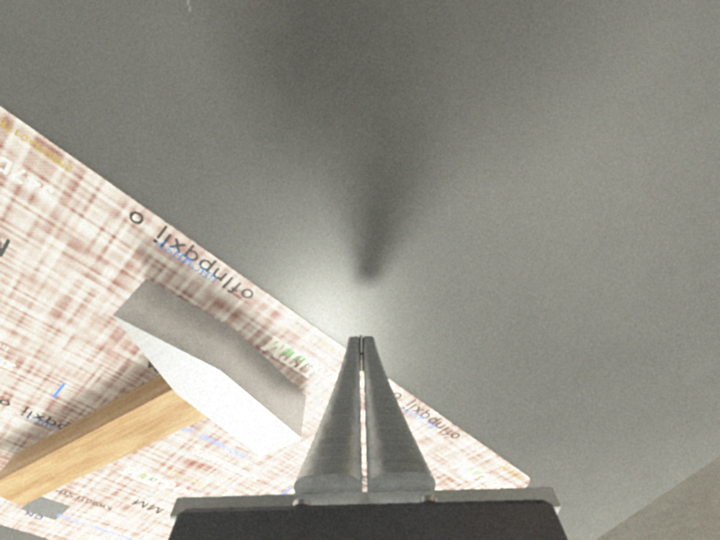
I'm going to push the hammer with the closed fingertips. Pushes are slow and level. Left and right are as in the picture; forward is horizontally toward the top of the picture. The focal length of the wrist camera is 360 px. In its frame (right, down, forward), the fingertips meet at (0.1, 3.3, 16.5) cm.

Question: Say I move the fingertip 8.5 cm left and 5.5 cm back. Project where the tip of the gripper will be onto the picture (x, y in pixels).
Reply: (203, 420)

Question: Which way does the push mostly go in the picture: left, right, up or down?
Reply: left

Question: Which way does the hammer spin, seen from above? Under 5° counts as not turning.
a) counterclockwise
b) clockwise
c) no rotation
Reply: b

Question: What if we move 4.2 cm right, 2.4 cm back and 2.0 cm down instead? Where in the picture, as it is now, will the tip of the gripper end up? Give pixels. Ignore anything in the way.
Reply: (437, 348)
